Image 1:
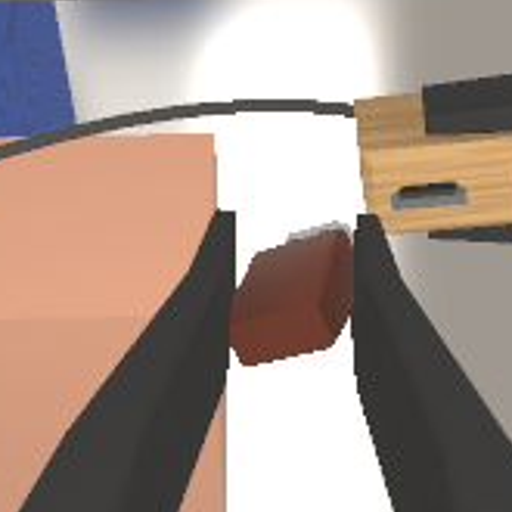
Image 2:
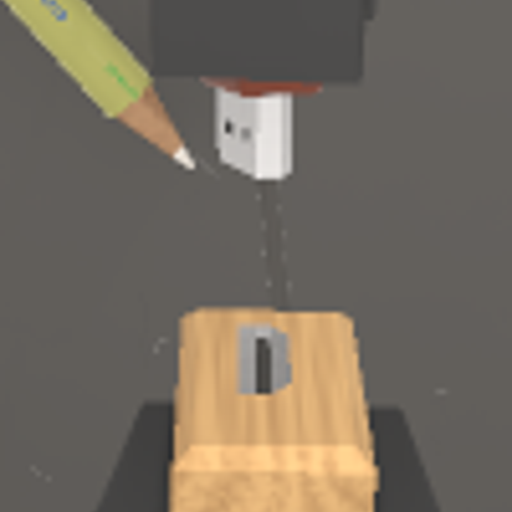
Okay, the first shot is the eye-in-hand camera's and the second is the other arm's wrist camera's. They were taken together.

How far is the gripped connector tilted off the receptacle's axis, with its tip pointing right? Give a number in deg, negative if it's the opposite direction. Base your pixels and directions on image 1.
11
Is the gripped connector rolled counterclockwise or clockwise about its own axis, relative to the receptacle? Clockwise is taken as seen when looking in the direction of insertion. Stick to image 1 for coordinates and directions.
Counterclockwise
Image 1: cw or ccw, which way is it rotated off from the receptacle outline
ccw
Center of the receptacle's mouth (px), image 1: [429, 195]
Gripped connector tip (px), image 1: [316, 236]
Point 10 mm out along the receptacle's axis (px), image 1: [435, 218]
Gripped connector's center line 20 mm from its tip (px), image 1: [294, 293]
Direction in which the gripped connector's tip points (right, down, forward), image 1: [0.27, -0.41, 0.87]
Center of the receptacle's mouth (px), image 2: [264, 357]
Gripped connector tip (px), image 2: [256, 168]
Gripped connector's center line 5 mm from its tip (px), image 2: [256, 123]
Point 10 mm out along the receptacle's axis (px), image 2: [266, 267]
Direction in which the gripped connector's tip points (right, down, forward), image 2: [0.01, 0.96, 0.30]
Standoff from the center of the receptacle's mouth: 11.8 mm
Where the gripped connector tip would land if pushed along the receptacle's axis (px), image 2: [254, 265]
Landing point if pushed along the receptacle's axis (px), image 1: [316, 209]
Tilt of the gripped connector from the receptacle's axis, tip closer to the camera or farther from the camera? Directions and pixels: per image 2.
Closer
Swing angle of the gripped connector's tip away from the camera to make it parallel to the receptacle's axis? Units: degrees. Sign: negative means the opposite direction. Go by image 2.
11
